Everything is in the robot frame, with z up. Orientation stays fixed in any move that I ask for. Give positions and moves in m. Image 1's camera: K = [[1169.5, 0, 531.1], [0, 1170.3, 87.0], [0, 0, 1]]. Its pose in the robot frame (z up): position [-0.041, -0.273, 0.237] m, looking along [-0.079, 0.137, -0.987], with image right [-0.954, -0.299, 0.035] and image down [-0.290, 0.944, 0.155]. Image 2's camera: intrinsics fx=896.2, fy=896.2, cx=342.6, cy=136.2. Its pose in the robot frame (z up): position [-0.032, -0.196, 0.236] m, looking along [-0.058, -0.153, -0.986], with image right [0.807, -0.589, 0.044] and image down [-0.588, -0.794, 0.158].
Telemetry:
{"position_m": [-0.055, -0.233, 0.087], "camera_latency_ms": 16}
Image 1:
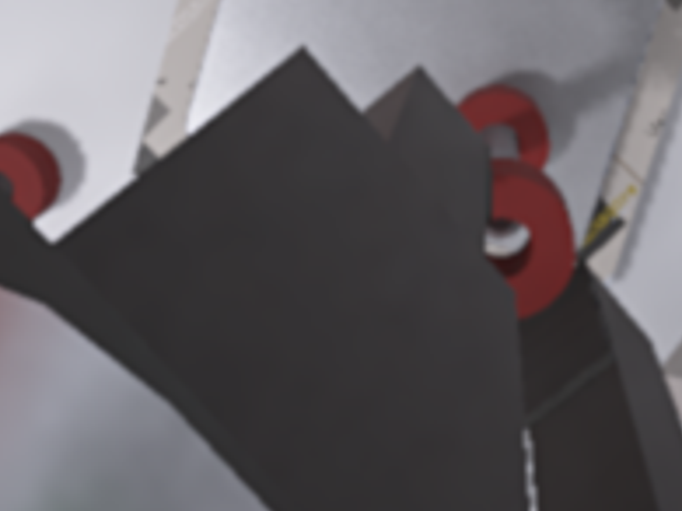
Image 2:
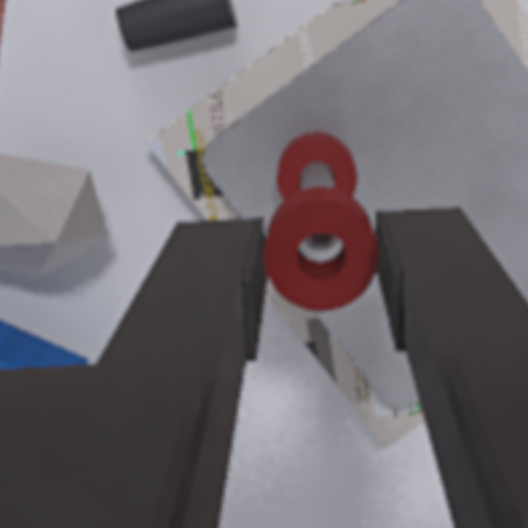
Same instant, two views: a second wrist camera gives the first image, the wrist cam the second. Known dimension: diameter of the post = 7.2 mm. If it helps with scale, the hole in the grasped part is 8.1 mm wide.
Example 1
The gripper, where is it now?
[-0.055, -0.233, 0.087]

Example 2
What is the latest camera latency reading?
16 ms

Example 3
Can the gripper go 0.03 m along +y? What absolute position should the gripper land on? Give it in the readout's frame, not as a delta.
[-0.055, -0.203, 0.087]

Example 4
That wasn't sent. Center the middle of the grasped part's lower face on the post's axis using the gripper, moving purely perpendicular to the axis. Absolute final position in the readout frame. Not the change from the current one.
[-0.055, -0.233, 0.087]
